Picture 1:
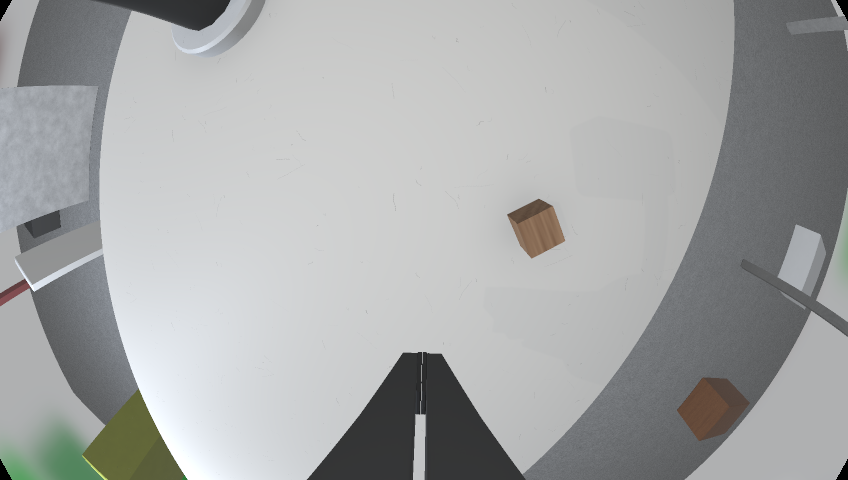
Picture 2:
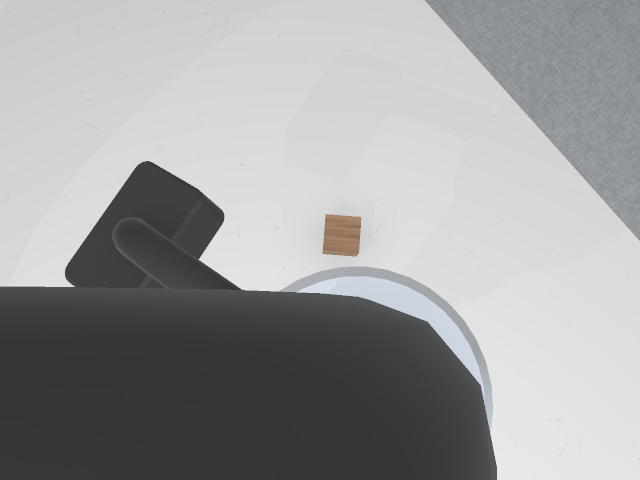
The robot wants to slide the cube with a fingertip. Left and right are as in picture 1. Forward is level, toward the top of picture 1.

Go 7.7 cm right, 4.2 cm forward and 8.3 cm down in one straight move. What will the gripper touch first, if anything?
The cube
